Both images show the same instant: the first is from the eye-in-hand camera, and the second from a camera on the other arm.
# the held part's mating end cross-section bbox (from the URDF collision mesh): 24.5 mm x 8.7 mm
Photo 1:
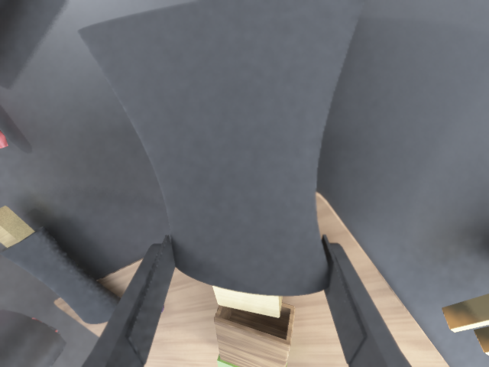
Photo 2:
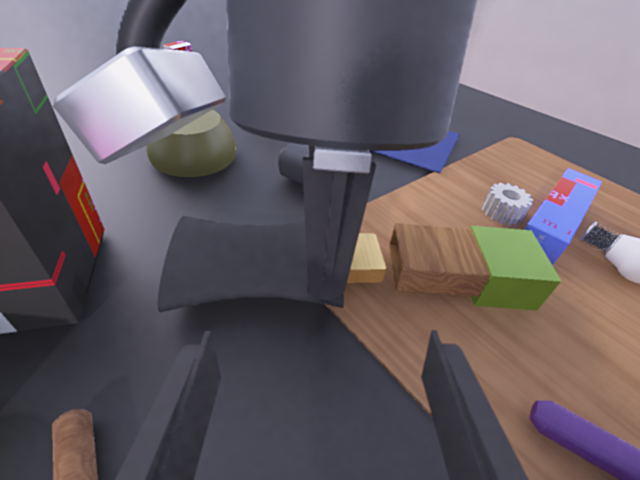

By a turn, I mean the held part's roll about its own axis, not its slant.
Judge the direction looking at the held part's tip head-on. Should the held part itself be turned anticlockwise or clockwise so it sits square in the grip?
Clockwise
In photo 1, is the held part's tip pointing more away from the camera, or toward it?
Away
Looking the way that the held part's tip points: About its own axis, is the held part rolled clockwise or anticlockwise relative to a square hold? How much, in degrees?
15 degrees clockwise
